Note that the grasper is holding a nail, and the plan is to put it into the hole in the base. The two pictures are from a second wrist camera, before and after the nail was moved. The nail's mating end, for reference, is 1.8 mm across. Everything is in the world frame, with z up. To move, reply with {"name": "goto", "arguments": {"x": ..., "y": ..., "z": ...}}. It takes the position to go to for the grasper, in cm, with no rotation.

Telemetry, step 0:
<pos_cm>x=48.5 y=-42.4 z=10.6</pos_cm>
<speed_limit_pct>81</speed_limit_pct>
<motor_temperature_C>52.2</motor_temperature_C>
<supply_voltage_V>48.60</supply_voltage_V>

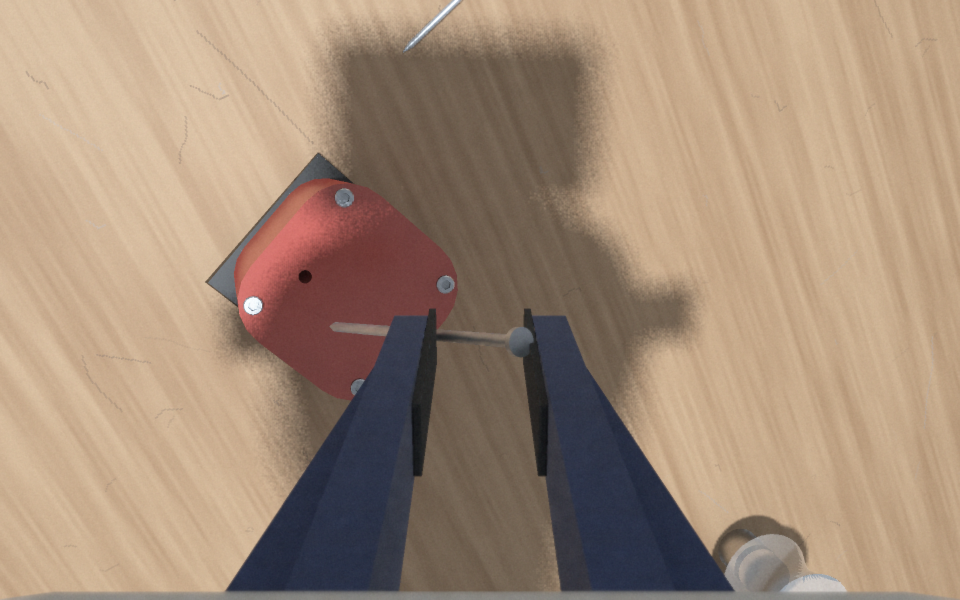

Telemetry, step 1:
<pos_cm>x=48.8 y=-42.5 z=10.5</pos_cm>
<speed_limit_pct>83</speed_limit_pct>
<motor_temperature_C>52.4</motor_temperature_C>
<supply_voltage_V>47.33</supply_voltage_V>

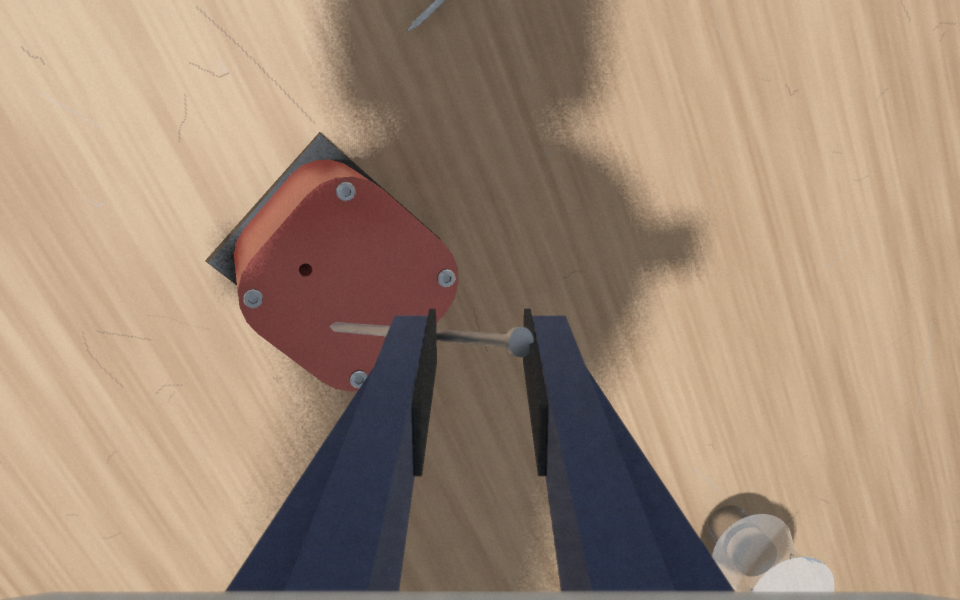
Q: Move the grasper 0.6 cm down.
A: {"name": "goto", "arguments": {"x": 48.8, "y": -42.5, "z": 9.9}}
